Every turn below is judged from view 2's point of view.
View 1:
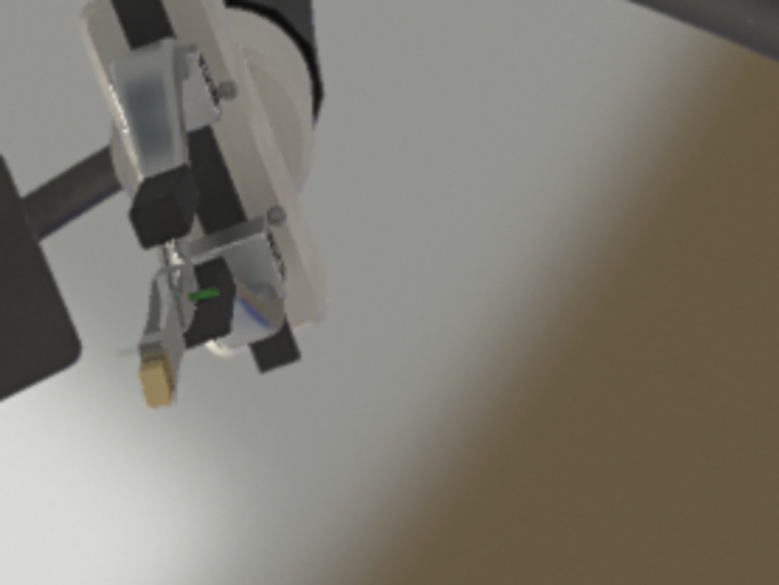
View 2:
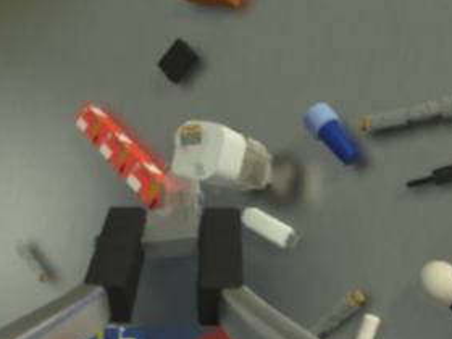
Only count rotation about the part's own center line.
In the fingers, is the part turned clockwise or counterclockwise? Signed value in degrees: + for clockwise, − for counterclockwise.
-9

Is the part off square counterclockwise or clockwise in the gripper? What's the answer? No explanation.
Counterclockwise
